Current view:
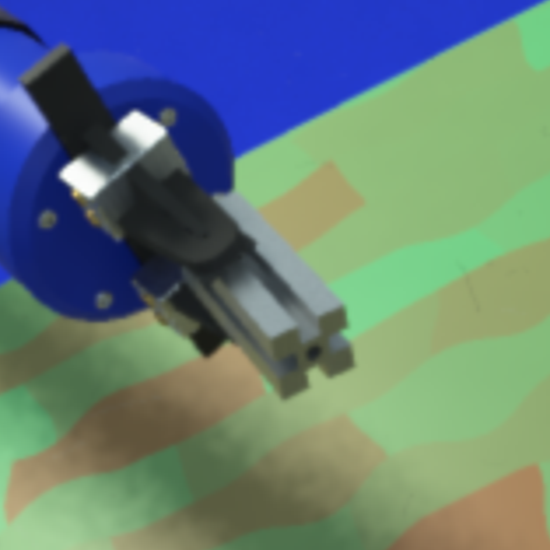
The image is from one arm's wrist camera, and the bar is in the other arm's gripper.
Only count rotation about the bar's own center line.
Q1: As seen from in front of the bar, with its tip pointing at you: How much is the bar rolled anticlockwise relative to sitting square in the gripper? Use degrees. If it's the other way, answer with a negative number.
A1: -15
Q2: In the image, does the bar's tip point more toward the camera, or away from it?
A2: Toward
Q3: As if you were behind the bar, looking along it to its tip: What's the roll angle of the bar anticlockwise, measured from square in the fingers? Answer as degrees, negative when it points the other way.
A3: 15
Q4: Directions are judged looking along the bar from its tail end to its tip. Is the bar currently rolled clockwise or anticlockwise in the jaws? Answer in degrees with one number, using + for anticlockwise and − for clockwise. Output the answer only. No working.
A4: 15
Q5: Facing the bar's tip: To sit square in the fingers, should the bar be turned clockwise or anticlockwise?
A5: Anticlockwise
